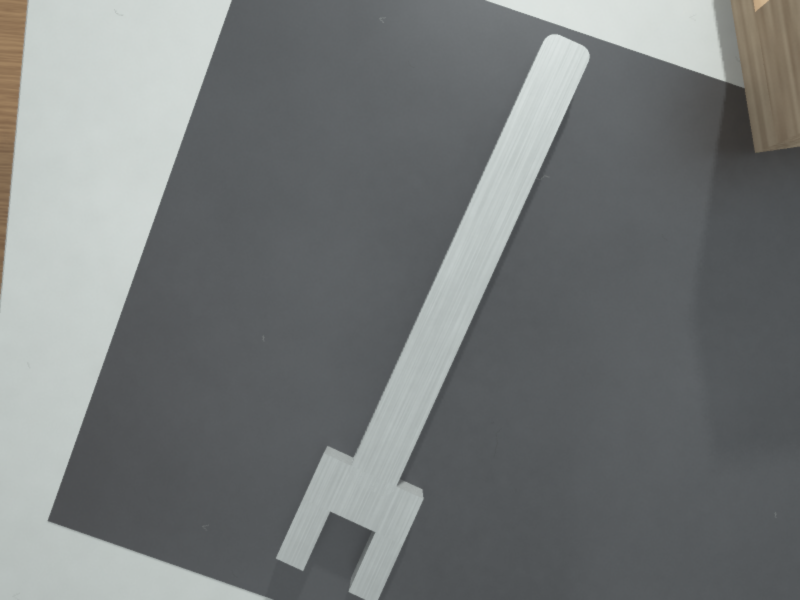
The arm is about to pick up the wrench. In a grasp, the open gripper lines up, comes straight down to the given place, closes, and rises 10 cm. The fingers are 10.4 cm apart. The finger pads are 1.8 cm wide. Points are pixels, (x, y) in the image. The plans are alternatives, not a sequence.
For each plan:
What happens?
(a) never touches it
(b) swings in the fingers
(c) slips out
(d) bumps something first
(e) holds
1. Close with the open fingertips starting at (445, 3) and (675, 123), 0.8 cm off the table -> b
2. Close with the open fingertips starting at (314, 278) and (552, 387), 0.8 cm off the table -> e
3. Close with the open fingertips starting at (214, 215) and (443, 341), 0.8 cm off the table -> d
